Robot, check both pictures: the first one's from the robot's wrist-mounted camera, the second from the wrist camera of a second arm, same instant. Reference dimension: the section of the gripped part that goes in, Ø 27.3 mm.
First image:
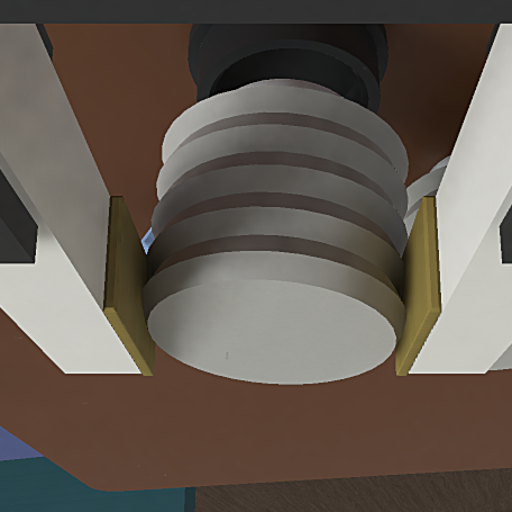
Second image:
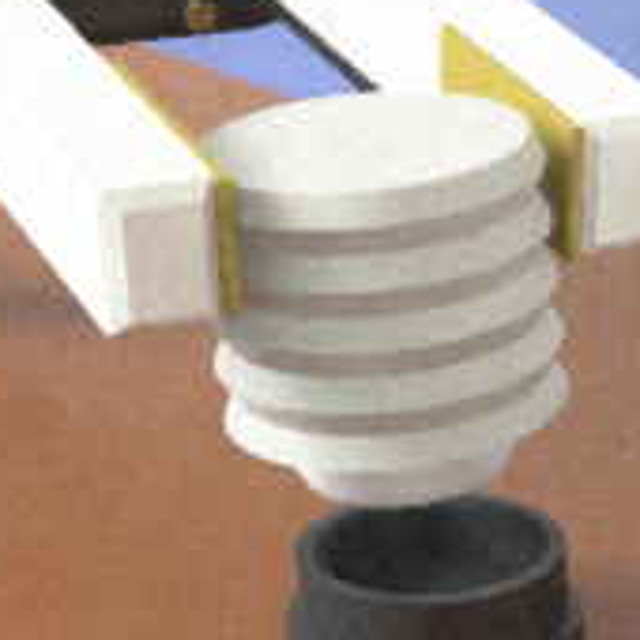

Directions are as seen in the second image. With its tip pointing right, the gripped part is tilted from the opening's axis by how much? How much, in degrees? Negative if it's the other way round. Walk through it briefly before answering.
Tip at (407, 461)
30 mm back along its center line: (374, 233)
If it were straight, that would be at (391, 230)
The difference has a component of 17.1 px left
At about 8.41 px/mm, that's 17.1 / 8.41 = 2.0 mm
Its rear end leans asin(2.0 / 30) = 4° that way, so its tip points right
=> 4
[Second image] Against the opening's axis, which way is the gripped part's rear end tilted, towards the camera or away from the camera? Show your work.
If it were straight, the gripped part would be seen about 68° from end-on
It's seen about 66° from end-on
Its rear end leans 68 - 66 = 2° towards the camera, so its tip points away from the camera
=> Towards
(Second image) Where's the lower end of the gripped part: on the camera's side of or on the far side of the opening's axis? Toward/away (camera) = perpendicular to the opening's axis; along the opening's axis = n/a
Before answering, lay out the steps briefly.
The second image: tip at (407, 461), opening at (431, 544)
The first image: tip at (287, 127), opening at (288, 103)
Let g be the gap along the axis, d the offset away from the second image's camera, and s the offset to the right in the second image
s ≈ -2.3 mm
In the second image it looks 10.6 mm out along the axis: 0.91 g + 0.41 d = 10.6
In the first image it looks 4.1 mm out along the axis: 0.78 g - 0.57 d + 0.26 s = 4.1
Solving: g = 9.5 mm, d = 4.8 mm
=> Far side
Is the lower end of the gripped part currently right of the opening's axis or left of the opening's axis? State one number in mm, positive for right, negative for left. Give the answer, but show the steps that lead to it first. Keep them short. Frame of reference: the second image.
Tip at (407, 461), opening at (431, 544)
Gap along the axis ≈ 9.5 mm
Pushed straight in, it lands at (412, 529)
Its miss has a component of 18.3 px left
Scale that way ≈ 7.84 px/mm
Offset = 18.3 / 7.84 = 2.3 mm
=> -2.3
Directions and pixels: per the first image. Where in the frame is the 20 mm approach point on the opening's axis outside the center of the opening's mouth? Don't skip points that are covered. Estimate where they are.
(289, 193)
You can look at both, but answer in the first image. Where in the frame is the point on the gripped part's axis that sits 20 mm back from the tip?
(280, 223)
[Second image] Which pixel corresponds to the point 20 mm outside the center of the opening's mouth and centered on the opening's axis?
(422, 396)
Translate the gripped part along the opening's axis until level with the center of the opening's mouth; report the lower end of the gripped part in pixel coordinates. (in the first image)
(287, 85)
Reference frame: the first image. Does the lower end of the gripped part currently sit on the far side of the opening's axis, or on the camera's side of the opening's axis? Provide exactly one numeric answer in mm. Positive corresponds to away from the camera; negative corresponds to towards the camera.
-5.3
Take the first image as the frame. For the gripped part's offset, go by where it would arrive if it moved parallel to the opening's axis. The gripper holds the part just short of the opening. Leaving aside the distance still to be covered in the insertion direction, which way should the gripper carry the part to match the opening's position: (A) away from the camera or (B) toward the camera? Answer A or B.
A
